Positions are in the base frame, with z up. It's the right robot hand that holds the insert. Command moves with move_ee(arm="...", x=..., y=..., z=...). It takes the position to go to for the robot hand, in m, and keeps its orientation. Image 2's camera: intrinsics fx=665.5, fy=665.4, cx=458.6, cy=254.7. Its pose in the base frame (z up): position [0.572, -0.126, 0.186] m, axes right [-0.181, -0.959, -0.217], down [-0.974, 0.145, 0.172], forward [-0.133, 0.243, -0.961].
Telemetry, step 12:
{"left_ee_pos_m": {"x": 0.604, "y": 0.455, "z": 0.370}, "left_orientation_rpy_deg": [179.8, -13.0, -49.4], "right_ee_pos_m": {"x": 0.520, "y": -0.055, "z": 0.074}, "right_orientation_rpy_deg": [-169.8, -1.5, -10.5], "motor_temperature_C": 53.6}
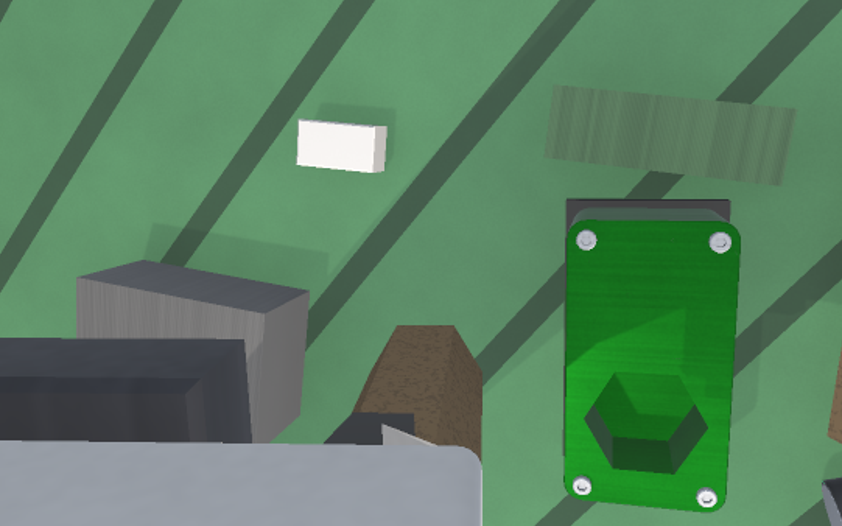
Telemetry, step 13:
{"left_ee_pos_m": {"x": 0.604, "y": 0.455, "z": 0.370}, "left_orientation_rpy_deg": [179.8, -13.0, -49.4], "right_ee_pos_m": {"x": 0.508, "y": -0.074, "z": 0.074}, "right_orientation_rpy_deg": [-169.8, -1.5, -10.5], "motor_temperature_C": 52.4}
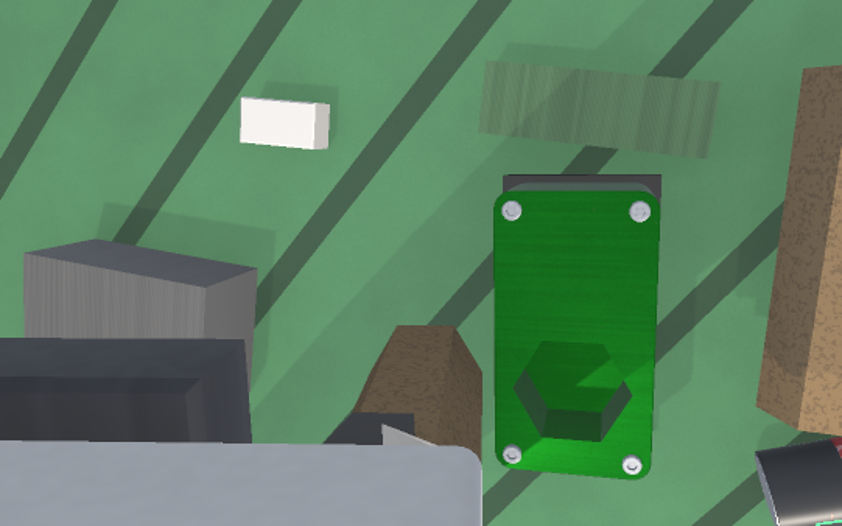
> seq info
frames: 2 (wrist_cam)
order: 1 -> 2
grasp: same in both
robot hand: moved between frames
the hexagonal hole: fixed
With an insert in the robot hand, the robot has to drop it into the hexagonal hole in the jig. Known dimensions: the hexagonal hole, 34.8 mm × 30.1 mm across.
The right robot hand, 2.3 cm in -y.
move_ee(arm="right", x=0.508, y=-0.097, z=0.074)
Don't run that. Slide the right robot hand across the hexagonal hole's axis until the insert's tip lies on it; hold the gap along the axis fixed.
move_ee(arm="right", x=0.496, y=-0.116, z=0.074)
